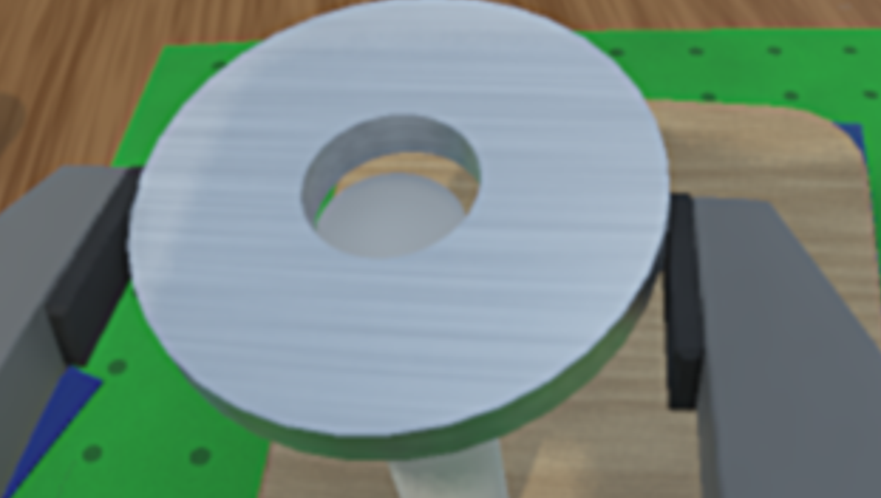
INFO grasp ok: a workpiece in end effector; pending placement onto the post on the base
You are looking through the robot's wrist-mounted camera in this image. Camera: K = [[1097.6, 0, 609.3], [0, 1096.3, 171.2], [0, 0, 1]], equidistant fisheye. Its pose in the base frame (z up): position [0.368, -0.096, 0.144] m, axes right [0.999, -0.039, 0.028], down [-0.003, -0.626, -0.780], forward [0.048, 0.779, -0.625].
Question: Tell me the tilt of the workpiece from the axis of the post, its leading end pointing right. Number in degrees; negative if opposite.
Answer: 2

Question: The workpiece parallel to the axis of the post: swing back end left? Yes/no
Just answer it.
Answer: no

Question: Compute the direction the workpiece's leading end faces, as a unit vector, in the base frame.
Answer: [0.05, 0.20, -0.98]

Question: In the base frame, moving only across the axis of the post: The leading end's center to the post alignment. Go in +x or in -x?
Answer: -x

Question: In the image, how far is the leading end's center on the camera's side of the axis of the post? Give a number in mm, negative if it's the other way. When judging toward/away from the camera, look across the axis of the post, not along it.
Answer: -0.2

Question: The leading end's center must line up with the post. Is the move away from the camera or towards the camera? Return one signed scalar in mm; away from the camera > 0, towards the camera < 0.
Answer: -0.2

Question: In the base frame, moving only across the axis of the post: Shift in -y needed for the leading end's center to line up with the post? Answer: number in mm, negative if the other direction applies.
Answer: 0.4

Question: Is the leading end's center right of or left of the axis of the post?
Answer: right

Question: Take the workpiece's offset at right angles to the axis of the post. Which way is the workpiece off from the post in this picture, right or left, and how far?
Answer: Right, 1.0 mm

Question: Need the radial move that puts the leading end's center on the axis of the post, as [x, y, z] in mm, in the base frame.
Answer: [-0.9, -0.4, -0.1]

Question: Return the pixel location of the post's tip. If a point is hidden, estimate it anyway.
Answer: [390, 232]

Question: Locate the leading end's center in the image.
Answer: [400, 220]

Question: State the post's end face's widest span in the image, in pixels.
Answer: 155 px

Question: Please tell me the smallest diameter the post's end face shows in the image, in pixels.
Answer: 122 px

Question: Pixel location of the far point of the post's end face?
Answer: [377, 175]

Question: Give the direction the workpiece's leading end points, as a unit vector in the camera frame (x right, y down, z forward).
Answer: [0.02, 0.63, 0.77]

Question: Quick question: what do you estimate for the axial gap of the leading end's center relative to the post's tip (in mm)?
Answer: 1.0 mm

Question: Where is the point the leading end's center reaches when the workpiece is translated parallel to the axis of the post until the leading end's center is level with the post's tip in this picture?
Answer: [402, 227]
